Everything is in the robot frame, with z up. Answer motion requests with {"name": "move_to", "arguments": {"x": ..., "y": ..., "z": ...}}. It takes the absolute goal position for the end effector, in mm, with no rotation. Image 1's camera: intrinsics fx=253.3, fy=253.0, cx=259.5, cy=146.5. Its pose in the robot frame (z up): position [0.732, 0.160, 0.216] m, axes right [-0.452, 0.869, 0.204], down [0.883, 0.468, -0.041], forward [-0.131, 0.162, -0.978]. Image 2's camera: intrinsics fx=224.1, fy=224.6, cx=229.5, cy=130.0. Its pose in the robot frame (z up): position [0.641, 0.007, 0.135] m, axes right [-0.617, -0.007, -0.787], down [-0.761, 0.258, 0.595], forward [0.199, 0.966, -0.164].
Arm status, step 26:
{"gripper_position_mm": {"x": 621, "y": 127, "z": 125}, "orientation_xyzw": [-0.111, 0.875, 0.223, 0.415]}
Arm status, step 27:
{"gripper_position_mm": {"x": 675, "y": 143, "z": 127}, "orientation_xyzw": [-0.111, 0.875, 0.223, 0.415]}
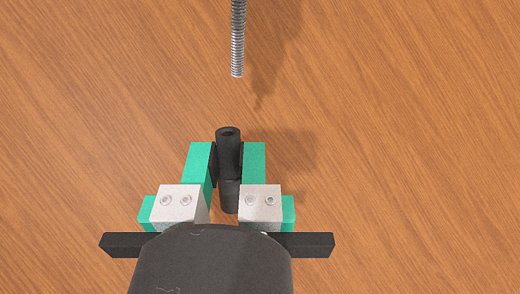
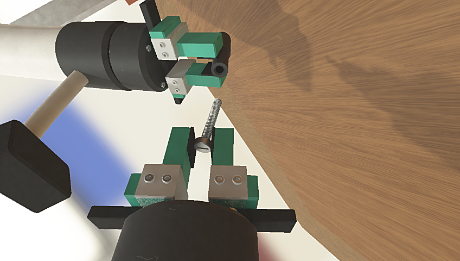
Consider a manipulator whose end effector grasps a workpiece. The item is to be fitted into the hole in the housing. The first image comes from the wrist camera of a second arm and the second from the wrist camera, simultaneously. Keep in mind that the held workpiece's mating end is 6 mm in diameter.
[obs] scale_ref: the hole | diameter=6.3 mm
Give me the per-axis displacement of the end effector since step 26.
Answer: {"x": 54, "y": 16, "z": 2}
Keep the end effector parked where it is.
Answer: {"name": "move_to", "arguments": {"x": 675, "y": 143, "z": 127}}
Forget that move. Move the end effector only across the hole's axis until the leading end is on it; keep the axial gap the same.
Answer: {"name": "move_to", "arguments": {"x": 677, "y": 138, "z": 125}}
